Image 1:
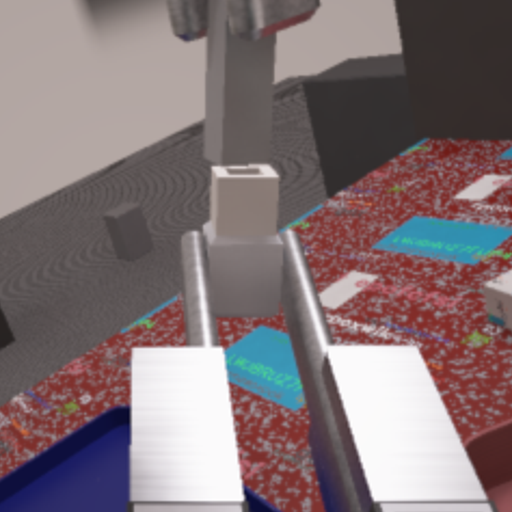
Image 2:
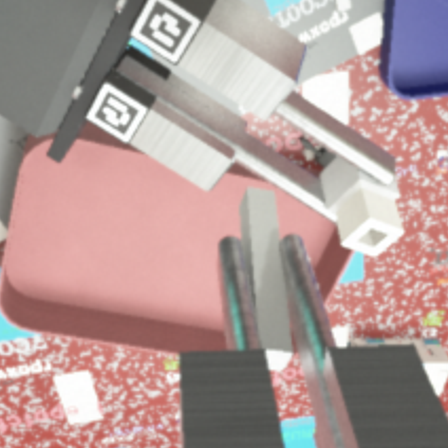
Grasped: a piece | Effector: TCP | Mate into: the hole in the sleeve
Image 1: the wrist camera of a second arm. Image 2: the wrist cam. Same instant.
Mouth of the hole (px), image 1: (244, 171)
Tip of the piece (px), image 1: (235, 160)
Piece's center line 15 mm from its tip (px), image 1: (239, 59)
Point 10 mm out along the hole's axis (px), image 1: (245, 127)
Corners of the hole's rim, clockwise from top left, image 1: (224, 168), (258, 167), (264, 174), (228, 174)
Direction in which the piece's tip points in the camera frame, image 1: [0.01, 0.94, 0.34]
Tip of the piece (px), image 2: (256, 198)
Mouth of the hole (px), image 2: (372, 238)
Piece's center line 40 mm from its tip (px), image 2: (267, 324)
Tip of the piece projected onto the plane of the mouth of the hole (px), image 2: (252, 168)
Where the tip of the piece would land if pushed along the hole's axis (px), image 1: (233, 232)
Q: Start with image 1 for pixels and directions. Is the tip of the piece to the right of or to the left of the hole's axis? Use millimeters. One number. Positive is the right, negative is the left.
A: -1.6
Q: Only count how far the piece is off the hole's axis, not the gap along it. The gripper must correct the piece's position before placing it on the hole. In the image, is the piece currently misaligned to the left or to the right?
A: To the left
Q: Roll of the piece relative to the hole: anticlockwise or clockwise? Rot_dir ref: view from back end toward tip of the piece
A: Anticlockwise
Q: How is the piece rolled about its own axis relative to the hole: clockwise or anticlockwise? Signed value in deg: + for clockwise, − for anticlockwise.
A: -15.0
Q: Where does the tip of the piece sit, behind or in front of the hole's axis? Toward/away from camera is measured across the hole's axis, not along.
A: In front
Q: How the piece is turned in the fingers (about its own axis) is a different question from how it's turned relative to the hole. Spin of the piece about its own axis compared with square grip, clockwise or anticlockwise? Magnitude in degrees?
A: Clockwise, 13.0 degrees
